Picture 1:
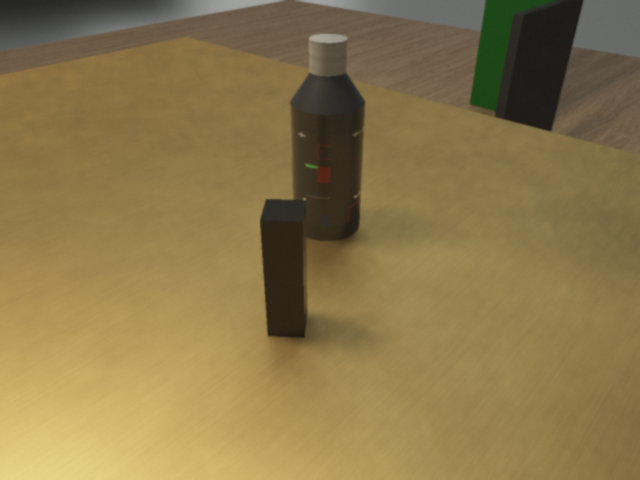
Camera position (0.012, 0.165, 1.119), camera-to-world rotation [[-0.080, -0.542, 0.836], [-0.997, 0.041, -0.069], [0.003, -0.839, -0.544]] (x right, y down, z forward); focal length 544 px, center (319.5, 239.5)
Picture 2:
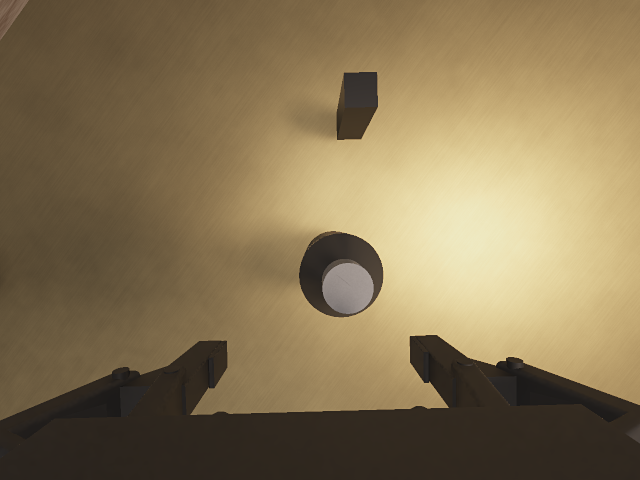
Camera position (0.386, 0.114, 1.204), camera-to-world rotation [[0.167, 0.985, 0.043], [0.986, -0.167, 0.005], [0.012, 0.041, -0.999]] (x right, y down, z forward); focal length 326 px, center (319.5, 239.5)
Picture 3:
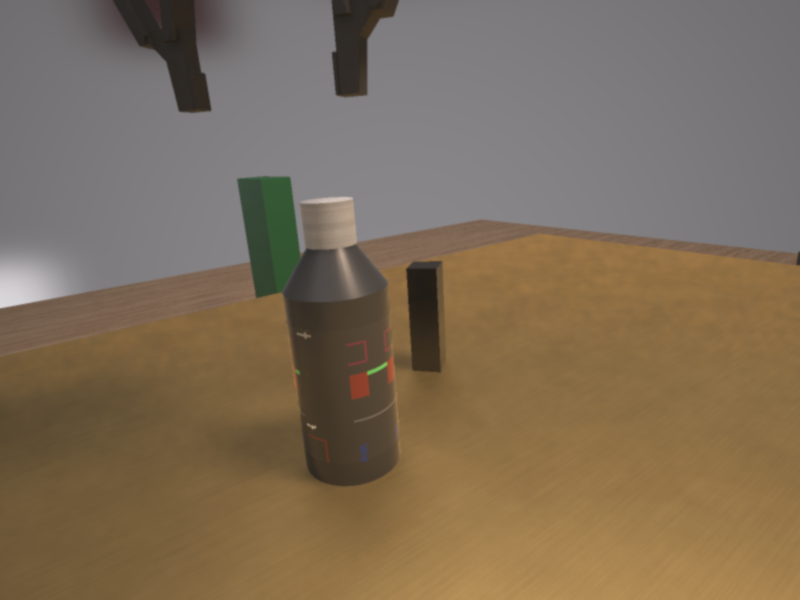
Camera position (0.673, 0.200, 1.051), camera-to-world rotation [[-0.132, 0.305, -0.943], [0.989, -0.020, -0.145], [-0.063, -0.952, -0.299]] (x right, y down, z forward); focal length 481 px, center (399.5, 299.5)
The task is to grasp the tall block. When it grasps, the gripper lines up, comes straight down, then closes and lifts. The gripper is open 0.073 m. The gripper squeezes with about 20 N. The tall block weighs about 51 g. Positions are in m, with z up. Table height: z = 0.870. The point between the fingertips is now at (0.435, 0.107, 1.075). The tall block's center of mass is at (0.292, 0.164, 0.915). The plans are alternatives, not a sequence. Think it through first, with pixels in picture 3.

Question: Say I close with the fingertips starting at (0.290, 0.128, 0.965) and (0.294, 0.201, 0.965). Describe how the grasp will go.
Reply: Open fingertips: (381, 258) and (470, 256)
Their height above the table: 0.095 m
Way in: clear.
Between the pads: nothing. They close 0.006 m short of it.
Answer: The fingers miss it, and close on air.

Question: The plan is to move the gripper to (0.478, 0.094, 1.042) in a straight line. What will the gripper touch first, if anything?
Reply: Path of the gripper's tip: (269, 103) to (213, 182)
Height above the table: 0.205 m to 0.172 m
Nothing is in the way.
Answer: Nothing

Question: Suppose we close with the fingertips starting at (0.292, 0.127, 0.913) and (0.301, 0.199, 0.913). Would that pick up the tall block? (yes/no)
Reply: Open fingertips: (384, 319) and (469, 321)
Their height above the table: 0.043 m
Way in: clear.
The fingers overlap it by 0.046 m from their tips.
Width at the pads: 0.024 m
Once gripped, the pads press on it head-on.
Weight: about 51 g
Center of mass: (427, 316), 0.005 m horizontally from the middle of where it's gripped
The pads can hold that.
Answer: yes
